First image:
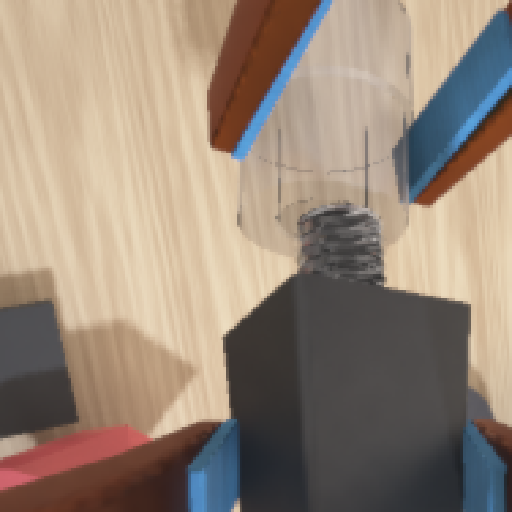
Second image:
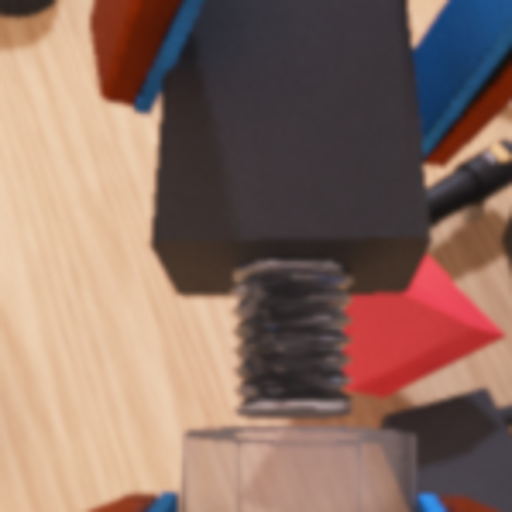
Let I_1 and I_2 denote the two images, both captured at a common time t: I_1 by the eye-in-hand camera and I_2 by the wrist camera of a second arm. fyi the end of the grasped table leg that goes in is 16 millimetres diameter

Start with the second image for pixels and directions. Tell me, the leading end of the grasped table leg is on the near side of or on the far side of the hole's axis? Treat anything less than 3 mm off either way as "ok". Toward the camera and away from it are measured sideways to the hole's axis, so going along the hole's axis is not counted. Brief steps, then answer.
The second image: tip at (293, 415), hole at (298, 436)
The first image: tip at (339, 223), hole at (322, 223)
Let g be the gap along the axis, d the offset away from the second image's camera, and s the offset to the right in the second image
s ≈ -0.7 mm
In the second image it looks 2.7 mm out along the axis: 1.0 g - 0.08 d = 2.7
In the first image it looks 0.0 mm out along the axis: 0.89 g + 0.41 d - 0.2 s = 0.0
Solving: g = 2.3 mm, d = -5.3 mm
=> near side

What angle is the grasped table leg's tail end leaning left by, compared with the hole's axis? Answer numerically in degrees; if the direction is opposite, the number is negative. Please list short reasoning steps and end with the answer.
Tip at (293, 415)
50 mm back along its center line: (288, 28)
If it were straight, that would be at (298, 30)
The difference has a component of 9.7 px left
At about 7.71 px/mm, that's 9.7 / 7.71 = 1.3 mm
Its tail end leans asin(1.3 / 50) = 1° that way, so its tip points right
=> 1
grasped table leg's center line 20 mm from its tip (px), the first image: (342, 330)
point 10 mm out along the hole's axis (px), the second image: (299, 361)
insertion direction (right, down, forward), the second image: [-0.01, 1.00, 0.00]
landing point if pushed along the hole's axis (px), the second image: (293, 432)
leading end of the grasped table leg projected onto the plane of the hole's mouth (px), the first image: (339, 212)
